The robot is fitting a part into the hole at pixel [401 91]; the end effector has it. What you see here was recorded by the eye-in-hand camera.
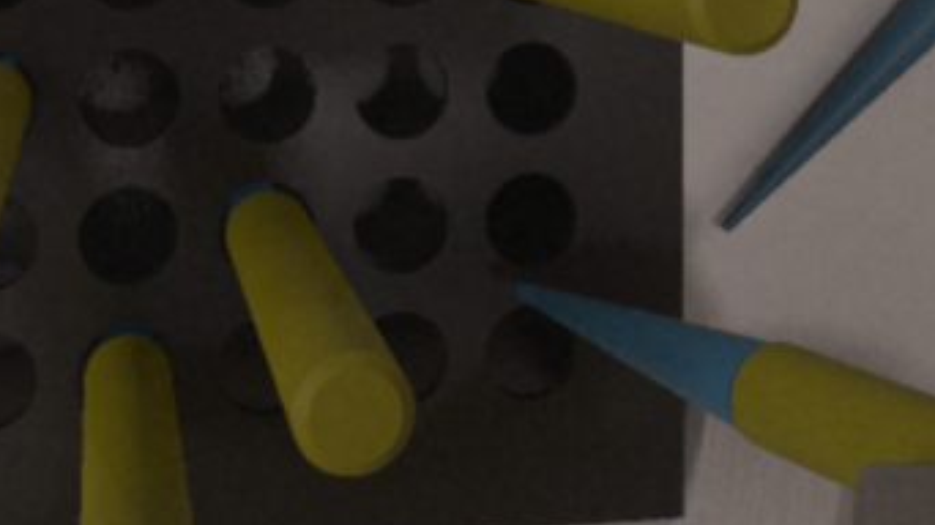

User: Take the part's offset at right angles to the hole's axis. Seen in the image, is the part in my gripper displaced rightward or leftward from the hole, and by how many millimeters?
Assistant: Rightward, 10 mm
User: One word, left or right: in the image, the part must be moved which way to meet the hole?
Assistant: left
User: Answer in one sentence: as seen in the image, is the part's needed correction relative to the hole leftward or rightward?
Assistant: Its needed correction is leftward.
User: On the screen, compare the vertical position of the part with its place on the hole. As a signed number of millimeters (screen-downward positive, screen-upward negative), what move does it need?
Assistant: -19 mm
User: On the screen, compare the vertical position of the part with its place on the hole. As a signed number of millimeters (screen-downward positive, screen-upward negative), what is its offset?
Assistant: +19 mm
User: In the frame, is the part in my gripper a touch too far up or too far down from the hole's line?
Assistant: down
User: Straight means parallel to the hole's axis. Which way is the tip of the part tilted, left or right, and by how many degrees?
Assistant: Left, 14.3 degrees
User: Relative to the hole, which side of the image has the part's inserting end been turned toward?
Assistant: Left
